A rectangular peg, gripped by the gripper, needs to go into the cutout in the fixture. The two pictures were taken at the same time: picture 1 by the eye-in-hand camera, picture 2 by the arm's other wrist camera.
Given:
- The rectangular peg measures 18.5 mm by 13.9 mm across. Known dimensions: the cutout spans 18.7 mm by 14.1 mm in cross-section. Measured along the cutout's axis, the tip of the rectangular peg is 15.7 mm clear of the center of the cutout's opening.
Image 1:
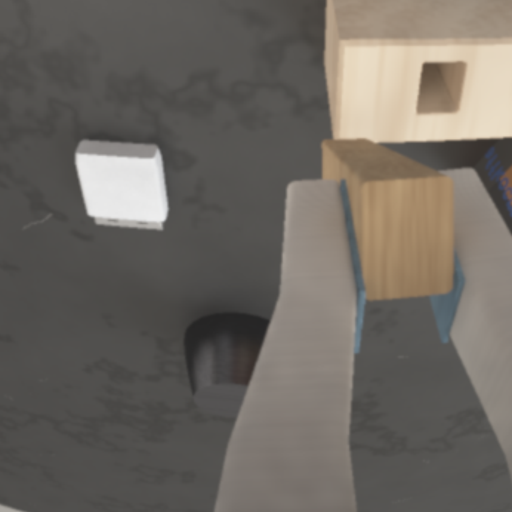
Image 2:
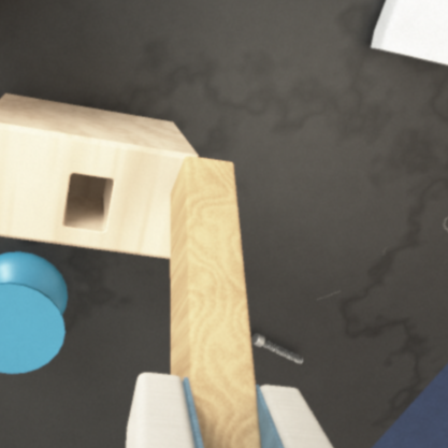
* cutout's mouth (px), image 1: (440, 88)
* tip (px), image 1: (346, 169)
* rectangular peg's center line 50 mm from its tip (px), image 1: (371, 197)
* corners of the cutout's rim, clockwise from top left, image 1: (422, 62), (466, 61), (458, 112), (415, 114)
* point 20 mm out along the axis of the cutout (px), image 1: (456, 126)
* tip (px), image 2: (200, 180)
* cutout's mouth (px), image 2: (88, 203)
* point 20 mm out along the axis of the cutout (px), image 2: (88, 228)
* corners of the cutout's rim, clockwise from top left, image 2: (70, 172), (114, 179), (105, 232), (63, 226)
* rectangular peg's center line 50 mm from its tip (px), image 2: (208, 348)
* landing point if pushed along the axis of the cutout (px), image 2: (190, 164)
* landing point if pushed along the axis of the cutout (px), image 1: (341, 138)
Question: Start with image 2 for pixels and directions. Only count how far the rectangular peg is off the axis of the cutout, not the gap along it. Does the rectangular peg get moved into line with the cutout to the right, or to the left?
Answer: left
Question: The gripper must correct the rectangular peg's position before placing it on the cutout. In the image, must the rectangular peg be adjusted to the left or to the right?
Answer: To the left
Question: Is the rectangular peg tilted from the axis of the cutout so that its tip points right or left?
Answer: right
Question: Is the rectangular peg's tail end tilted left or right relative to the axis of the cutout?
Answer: left
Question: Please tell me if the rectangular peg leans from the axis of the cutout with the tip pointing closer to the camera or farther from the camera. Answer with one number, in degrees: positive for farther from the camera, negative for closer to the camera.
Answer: -30.5
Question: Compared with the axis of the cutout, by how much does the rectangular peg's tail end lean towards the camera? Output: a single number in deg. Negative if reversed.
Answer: -30.5
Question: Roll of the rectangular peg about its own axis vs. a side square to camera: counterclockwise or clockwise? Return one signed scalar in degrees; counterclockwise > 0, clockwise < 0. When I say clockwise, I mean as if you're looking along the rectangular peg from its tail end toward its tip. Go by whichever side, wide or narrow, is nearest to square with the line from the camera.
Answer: -18.3
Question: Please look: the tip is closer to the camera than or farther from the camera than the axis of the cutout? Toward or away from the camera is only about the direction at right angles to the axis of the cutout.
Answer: closer
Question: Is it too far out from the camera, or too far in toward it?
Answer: Too far in toward the camera, 3.1 mm.
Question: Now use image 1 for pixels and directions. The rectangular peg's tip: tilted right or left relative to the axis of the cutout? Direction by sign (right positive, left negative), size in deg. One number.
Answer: -9.7
